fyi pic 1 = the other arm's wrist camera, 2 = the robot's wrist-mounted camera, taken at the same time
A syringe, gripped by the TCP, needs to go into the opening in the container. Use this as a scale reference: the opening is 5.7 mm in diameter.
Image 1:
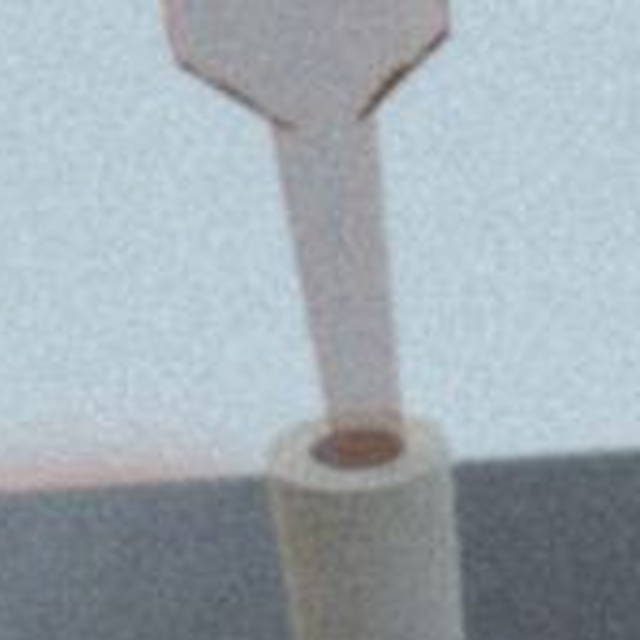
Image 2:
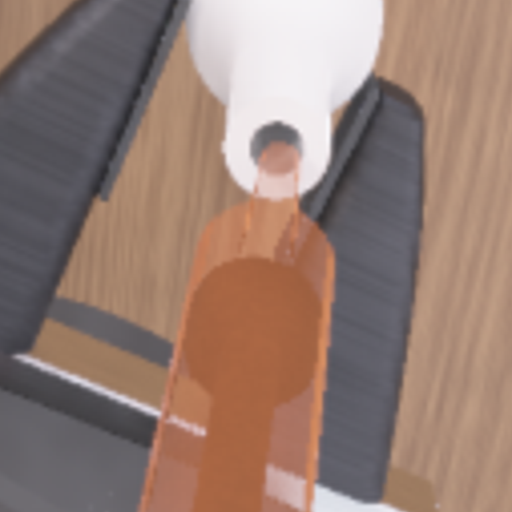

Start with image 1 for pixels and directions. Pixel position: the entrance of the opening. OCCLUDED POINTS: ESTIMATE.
(357, 448)
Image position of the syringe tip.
(369, 444)
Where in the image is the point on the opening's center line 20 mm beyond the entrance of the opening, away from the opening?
(310, 45)
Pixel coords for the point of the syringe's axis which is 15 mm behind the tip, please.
(328, 161)
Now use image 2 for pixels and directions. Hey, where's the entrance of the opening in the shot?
(277, 148)
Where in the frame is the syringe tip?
(280, 161)
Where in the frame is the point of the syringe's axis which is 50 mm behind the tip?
(233, 464)
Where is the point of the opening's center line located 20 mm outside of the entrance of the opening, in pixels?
(272, 238)
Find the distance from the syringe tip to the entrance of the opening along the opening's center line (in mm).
0.6 mm
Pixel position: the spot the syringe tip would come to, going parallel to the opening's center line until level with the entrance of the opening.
(280, 159)
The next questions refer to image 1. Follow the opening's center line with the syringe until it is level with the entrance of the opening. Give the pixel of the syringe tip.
(370, 454)
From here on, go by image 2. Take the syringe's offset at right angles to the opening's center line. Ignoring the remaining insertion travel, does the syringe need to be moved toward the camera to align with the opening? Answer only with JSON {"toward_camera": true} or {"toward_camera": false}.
{"toward_camera": true}
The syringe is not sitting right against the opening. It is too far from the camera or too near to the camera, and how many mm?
Too far from the camera, by 1.1 mm.
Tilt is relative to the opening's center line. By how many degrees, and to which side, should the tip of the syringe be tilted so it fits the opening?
3° to the left
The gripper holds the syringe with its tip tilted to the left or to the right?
The tip is tilted to the right.
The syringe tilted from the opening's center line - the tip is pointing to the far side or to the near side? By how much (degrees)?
Near side, 4°
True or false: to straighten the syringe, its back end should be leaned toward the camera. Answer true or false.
true
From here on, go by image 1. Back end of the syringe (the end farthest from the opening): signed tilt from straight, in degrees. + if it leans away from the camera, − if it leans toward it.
-4°
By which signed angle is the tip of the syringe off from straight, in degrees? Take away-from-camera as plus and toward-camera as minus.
+4°
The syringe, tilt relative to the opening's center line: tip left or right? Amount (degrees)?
Right, 2°
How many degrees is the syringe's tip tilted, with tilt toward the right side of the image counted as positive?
2°
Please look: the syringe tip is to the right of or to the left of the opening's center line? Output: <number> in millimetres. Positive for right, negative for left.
0.7
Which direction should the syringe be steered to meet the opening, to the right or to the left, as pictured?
It should be steered to the left.
